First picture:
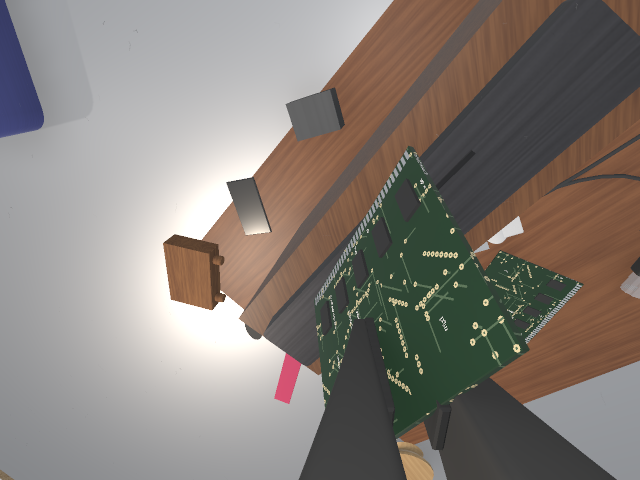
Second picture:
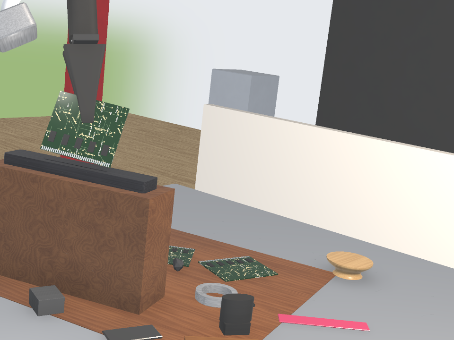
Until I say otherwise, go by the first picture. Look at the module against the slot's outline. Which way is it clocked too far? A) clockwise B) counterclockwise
B

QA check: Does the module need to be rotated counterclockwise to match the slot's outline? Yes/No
No

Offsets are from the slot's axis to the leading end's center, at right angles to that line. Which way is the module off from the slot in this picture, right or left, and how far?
Left, 12.7 mm

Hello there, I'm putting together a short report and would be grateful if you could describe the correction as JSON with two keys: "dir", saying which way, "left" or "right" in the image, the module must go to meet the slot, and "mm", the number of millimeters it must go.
{"dir": "right", "mm": 12.7}

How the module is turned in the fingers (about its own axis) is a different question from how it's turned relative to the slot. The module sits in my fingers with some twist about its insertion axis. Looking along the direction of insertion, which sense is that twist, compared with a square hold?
Clockwise

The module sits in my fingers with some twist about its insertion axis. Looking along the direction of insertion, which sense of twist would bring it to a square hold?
Counterclockwise

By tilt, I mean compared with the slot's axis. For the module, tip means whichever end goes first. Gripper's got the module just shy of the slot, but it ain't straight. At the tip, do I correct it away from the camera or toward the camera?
Away

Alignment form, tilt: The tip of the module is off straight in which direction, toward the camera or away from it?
The tip is off straight by 13° toward the camera.

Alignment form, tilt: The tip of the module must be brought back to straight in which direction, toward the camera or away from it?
The tip must be brought back 13° away from the camera.

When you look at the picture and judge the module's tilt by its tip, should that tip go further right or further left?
The tip should go further right.

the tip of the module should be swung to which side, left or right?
right
